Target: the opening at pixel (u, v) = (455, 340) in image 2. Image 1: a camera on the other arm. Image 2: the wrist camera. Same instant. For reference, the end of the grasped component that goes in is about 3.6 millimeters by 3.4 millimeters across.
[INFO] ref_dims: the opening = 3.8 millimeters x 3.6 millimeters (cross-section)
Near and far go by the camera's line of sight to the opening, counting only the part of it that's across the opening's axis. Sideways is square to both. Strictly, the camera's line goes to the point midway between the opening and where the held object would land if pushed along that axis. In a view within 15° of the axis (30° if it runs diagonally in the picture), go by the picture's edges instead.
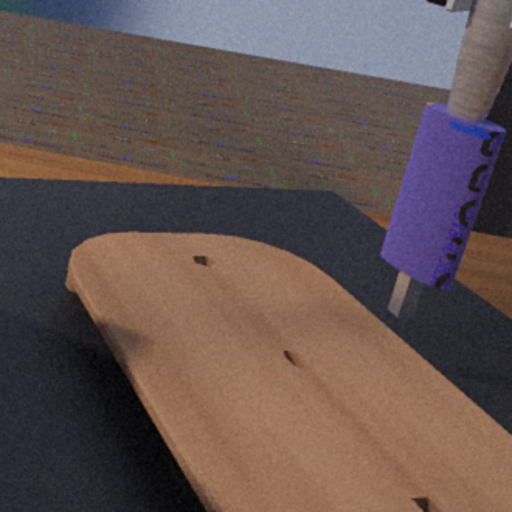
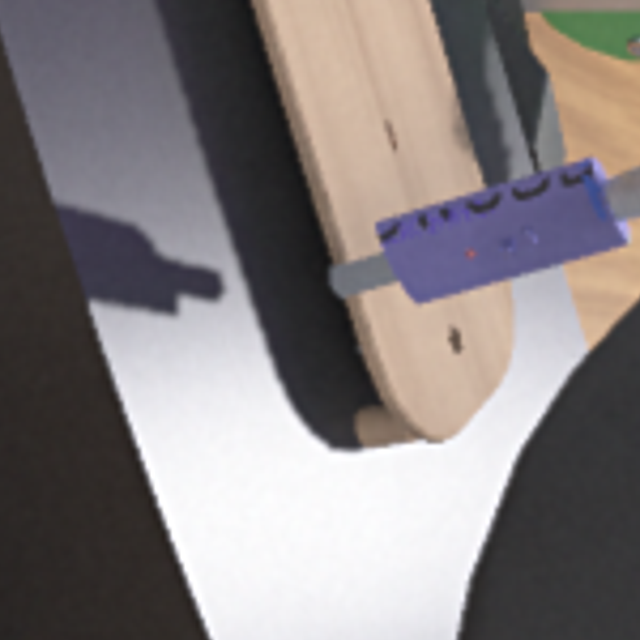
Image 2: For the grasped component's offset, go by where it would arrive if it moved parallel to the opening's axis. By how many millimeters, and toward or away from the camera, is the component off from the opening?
27.9 mm toward the camera.
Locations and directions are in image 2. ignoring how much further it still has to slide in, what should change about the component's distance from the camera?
make it farther
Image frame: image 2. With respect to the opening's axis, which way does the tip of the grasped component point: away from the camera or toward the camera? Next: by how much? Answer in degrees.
Toward, 3°
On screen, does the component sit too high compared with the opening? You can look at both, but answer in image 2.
Yes
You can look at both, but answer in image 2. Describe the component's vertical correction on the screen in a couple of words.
Move it down
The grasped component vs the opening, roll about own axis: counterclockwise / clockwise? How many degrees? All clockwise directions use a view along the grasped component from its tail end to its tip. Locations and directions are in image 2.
Hard to tell from this view: probably between 10° counterclockwise and 41° counterclockwise. I'd look again from closer, or from another side.
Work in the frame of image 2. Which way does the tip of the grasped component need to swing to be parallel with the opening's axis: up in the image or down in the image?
Up
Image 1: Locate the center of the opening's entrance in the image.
(203, 260)
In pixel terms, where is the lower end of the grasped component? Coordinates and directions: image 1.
(401, 312)
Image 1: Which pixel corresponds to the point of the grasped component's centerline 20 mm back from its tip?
(440, 193)
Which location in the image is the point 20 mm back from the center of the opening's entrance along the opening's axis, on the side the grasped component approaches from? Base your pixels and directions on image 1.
(233, 142)
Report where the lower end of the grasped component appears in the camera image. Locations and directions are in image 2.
(337, 281)
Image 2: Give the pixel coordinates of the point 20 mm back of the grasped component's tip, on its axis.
(508, 231)
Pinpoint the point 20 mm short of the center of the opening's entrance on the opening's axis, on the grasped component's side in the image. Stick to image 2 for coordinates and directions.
(609, 310)
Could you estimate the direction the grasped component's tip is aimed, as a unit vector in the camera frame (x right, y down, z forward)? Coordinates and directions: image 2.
[-0.93, 0.30, 0.22]
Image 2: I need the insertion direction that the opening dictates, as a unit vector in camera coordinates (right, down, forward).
[-0.93, 0.23, 0.28]
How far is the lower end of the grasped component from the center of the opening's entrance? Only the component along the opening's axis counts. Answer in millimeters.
0.3 mm
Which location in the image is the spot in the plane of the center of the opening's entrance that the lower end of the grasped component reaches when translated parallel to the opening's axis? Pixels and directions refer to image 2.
(334, 281)
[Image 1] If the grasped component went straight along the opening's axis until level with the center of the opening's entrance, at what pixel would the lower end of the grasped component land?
(400, 314)
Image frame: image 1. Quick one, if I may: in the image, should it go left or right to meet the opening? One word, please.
left
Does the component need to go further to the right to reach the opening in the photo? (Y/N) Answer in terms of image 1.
N
